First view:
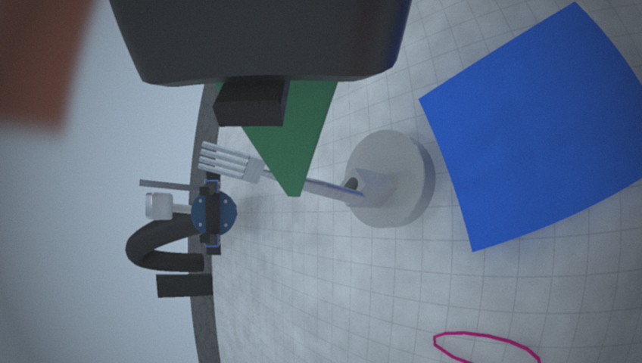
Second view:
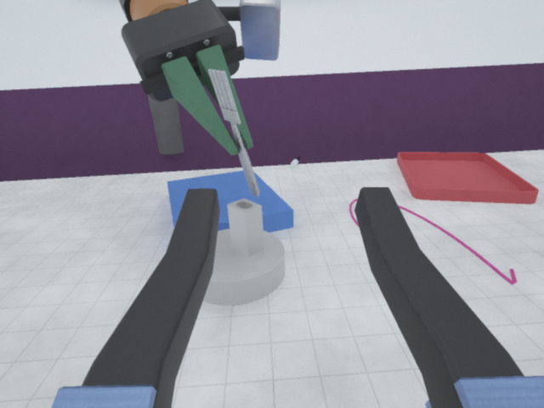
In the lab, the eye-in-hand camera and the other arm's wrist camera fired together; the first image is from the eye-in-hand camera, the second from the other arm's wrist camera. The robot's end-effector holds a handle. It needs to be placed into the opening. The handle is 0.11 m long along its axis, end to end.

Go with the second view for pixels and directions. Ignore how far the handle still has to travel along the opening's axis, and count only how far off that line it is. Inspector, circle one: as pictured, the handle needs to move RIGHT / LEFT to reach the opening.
Left

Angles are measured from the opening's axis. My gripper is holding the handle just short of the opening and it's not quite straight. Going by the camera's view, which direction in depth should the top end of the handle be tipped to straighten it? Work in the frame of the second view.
Away from the camera

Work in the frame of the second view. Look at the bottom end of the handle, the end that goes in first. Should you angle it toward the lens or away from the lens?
toward

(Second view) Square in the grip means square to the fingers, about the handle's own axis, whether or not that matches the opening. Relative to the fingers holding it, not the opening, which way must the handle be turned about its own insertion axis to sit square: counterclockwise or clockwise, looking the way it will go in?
Clockwise

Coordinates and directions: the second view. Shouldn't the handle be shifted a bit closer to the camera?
Yes

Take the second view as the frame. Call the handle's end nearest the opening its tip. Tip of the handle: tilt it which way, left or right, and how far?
11° to the left

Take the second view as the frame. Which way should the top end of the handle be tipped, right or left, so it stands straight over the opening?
It should be tipped right.
